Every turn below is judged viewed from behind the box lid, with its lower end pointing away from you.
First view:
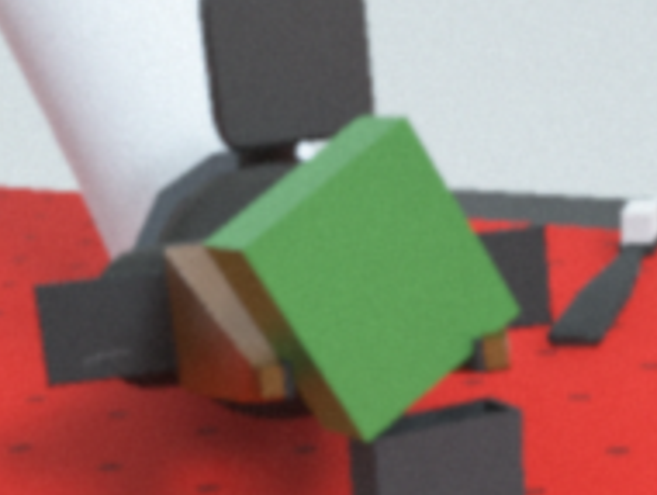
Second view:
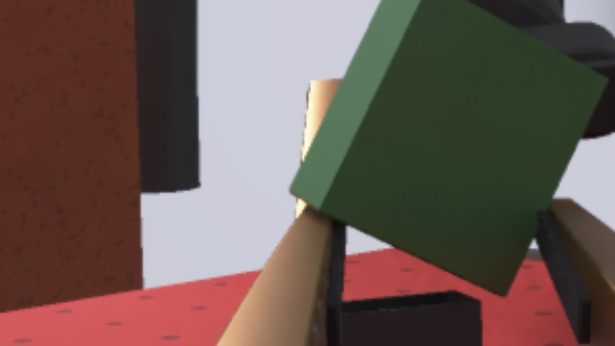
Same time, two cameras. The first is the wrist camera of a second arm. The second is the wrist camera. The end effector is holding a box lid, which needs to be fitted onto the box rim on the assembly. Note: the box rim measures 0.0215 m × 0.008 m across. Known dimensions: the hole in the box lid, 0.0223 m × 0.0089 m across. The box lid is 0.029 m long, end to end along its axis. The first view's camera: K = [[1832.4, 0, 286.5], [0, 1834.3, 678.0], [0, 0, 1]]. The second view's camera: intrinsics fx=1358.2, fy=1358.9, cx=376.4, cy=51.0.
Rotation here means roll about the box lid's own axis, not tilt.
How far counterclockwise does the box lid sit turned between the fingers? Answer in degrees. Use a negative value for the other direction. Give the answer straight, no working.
22
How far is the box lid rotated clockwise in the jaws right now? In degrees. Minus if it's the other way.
-22
